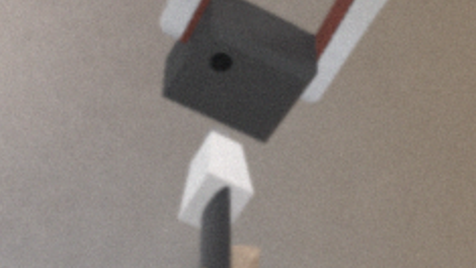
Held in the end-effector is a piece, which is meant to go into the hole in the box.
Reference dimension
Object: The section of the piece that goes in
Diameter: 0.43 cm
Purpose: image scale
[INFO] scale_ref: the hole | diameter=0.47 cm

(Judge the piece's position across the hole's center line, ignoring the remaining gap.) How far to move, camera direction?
2.8 mm away from the camera.
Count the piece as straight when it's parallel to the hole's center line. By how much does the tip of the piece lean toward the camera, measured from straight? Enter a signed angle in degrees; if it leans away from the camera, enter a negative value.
-8°
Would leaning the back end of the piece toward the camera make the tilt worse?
Yes
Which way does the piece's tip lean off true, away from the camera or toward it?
Away
